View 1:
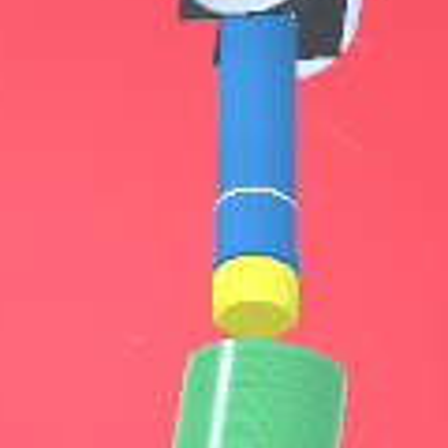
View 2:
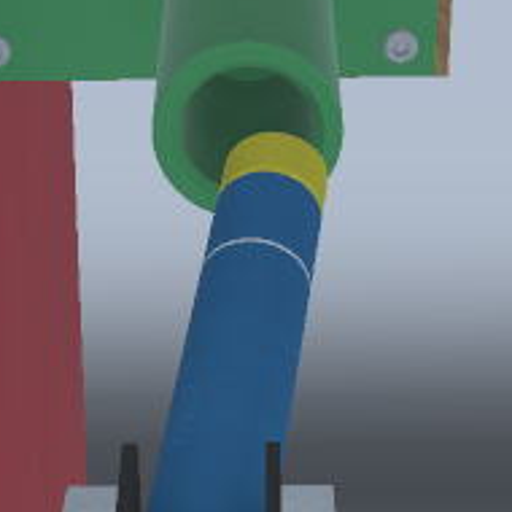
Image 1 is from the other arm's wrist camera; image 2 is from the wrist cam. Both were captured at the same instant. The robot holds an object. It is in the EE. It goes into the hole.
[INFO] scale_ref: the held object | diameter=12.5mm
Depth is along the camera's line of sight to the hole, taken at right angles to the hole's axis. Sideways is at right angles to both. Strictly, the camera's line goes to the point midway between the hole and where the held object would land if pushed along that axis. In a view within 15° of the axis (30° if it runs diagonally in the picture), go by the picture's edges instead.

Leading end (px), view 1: (255, 320)
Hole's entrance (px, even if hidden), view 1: (268, 369)
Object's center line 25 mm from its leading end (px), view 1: (256, 196)
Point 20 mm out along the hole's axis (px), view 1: (284, 257)
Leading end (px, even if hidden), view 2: (276, 171)
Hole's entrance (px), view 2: (247, 134)
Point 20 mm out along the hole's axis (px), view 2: (247, 209)
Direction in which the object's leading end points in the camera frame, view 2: [0.14, -0.70, 0.70]
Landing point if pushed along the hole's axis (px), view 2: (276, 145)
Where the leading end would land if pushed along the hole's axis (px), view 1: (249, 361)
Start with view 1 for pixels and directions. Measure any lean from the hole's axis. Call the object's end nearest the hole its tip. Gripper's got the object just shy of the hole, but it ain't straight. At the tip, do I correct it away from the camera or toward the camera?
Away
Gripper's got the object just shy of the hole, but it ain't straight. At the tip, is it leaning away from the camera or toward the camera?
Toward
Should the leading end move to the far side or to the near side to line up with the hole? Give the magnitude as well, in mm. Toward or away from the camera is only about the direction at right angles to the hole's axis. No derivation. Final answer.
2 mm to the far side
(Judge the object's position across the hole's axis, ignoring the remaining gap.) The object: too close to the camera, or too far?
Too close
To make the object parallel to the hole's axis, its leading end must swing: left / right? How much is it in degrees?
5.7° left
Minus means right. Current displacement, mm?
3 mm
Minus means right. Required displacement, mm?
-3 mm
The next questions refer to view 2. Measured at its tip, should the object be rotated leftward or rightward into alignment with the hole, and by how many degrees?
Leftward, 7.1°
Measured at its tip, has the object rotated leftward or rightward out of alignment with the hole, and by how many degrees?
Rightward, 7.1°
